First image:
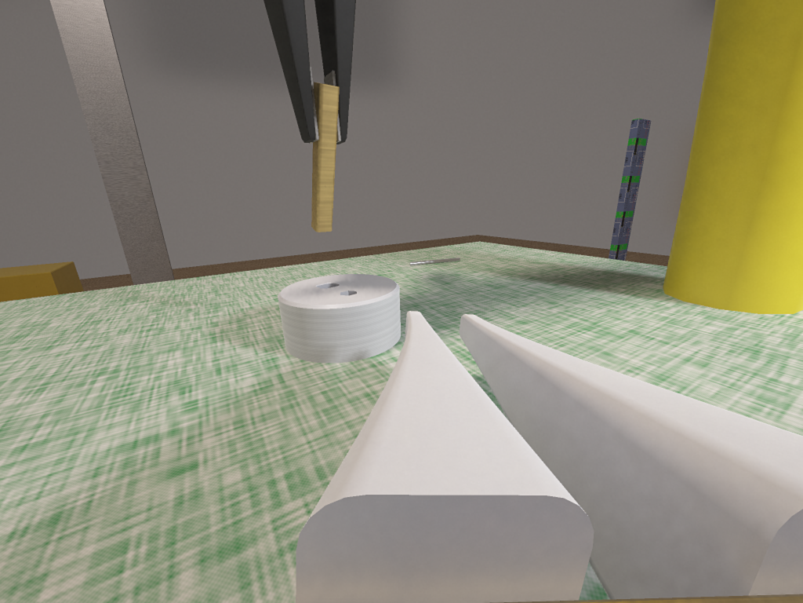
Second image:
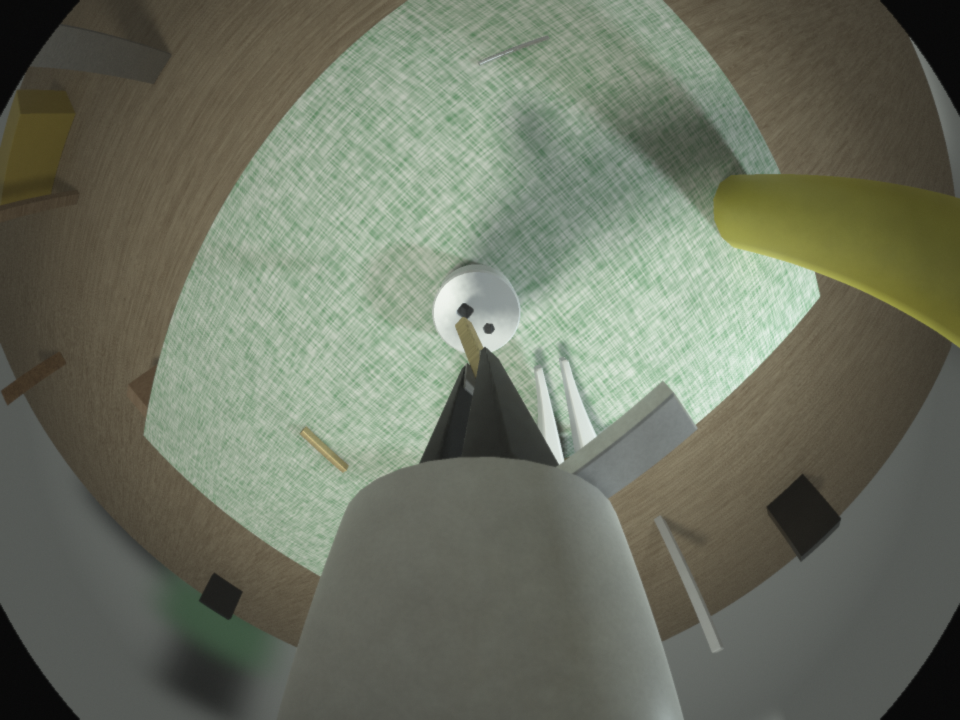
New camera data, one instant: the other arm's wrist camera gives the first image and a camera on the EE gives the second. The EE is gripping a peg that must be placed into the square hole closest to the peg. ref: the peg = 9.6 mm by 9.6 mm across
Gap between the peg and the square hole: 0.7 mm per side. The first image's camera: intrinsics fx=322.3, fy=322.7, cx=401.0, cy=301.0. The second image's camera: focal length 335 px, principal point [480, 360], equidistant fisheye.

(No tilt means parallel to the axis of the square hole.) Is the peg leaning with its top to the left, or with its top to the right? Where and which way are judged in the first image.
Top to the right
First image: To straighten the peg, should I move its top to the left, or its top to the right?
Top to the left
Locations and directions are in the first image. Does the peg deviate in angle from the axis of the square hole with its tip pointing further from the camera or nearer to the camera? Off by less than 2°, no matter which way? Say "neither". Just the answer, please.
Further
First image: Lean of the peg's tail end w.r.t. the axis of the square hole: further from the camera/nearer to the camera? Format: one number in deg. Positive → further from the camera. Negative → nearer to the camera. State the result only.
-17
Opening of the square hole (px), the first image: [327, 285]
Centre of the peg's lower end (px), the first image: [321, 228]
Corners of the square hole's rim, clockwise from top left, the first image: [315, 285], [331, 282], [340, 285], [323, 288]
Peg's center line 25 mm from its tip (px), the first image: [323, 183]
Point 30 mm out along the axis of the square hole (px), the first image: [322, 234]
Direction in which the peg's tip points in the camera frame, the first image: [-0.16, 0.83, 0.53]
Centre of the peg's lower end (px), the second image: [463, 324]
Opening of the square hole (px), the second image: [464, 311]
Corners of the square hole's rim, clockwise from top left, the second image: [463, 301], [474, 310], [466, 320], [455, 312]
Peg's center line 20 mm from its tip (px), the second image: [470, 340]
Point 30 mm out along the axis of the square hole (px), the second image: [463, 323]
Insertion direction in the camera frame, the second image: [-0.01, -0.41, 0.91]
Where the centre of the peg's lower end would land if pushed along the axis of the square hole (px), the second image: [464, 311]
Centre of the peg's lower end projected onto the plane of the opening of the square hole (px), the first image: [327, 285]
